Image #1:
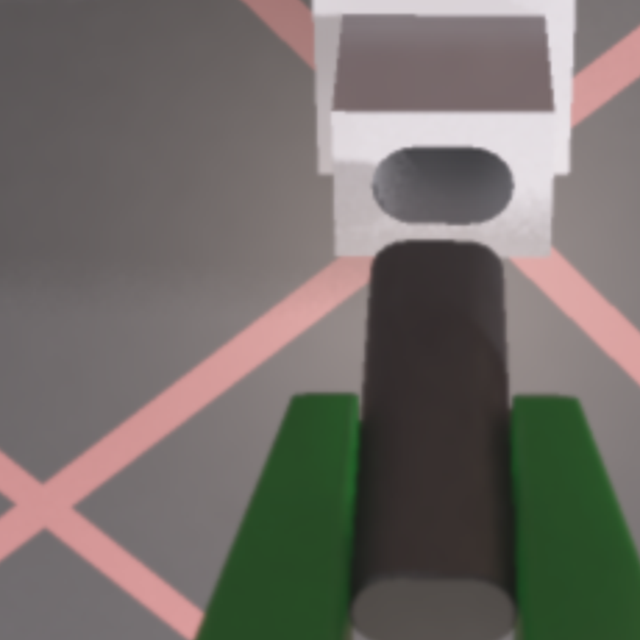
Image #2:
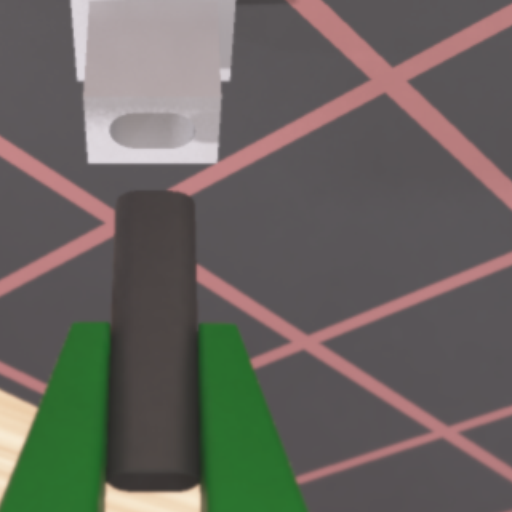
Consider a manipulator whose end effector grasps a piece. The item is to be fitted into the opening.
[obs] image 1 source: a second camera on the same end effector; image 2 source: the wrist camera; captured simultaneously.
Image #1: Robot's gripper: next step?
It's lined up and straight, so guide it straight in.
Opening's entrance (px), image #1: (443, 185)
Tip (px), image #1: (436, 271)
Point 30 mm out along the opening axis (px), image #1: (441, 484)
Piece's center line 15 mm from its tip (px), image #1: (435, 424)
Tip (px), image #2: (155, 203)
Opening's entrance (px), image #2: (152, 131)
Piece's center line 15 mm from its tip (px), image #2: (154, 333)
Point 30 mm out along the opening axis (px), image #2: (150, 385)
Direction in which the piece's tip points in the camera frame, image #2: [0.01, -0.79, 0.61]
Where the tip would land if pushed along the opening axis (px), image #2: (155, 130)
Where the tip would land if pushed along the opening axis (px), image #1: (437, 188)
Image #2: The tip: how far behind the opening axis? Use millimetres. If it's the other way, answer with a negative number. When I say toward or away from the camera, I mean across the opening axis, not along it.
-0.2
